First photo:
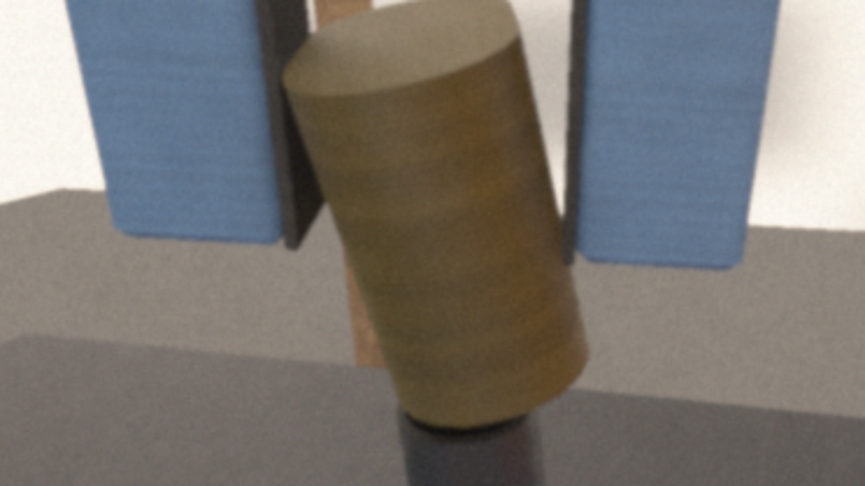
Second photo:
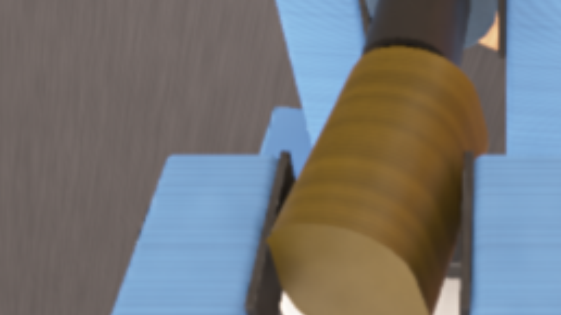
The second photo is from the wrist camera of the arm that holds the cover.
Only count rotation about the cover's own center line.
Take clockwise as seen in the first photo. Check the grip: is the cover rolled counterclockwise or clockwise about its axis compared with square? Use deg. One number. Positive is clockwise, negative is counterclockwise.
-10
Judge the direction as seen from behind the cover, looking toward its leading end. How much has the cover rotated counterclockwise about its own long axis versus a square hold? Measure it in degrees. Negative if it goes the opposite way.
10
